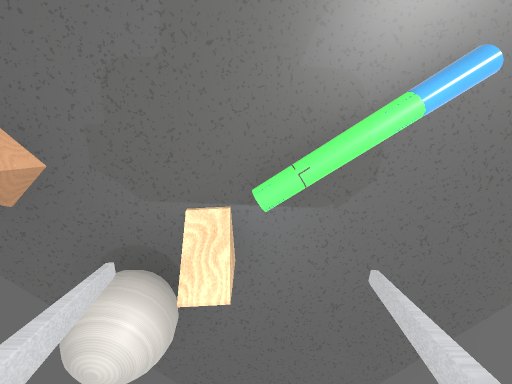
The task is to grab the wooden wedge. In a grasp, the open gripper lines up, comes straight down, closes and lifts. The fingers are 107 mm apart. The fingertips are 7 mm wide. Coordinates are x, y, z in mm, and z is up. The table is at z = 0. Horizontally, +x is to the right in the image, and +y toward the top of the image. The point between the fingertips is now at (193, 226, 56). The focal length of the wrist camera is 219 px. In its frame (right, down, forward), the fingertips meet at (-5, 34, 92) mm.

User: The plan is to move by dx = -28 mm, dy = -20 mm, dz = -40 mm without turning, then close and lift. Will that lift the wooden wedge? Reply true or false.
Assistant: true

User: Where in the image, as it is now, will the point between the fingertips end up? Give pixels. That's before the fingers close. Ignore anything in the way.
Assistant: (201, 258)

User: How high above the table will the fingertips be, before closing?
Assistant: 16 mm
